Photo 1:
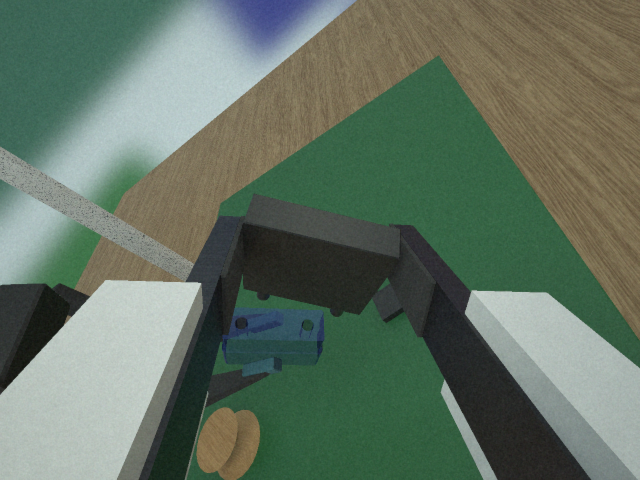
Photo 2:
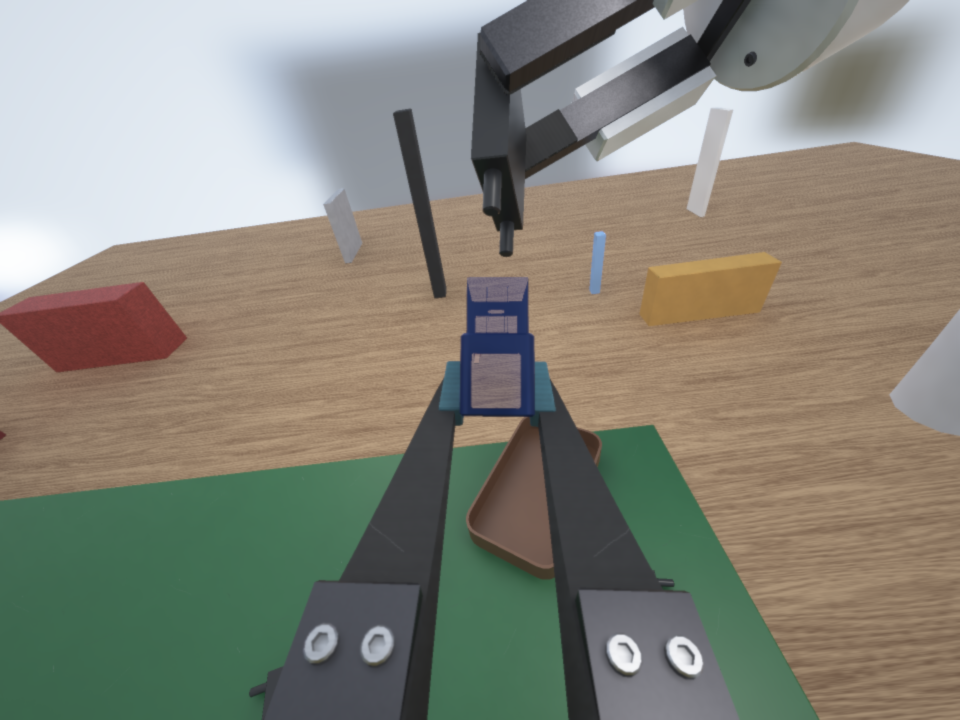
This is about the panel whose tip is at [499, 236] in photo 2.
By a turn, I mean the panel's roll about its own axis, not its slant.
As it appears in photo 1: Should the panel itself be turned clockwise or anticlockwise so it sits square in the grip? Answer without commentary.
anticlockwise
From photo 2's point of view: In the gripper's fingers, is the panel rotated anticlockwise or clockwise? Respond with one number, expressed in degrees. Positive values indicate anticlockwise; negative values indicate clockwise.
11
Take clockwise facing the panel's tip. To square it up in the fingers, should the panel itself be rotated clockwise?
yes
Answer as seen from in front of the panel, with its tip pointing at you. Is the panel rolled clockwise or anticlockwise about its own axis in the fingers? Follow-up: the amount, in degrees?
anticlockwise, 11°
